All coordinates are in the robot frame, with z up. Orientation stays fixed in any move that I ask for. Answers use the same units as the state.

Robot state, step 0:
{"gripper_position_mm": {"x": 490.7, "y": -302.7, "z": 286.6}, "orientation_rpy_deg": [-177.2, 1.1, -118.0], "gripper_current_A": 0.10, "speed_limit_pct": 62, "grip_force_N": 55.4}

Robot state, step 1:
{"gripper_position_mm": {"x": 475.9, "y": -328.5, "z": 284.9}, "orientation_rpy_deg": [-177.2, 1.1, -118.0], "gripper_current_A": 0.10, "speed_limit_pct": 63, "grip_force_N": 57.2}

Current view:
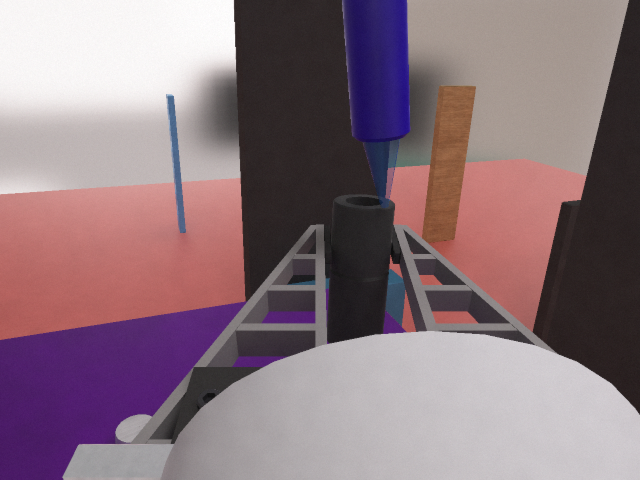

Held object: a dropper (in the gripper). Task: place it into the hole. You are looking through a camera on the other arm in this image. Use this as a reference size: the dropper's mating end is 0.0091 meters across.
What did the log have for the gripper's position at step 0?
{"x": 490.7, "y": -302.7, "z": 286.6}
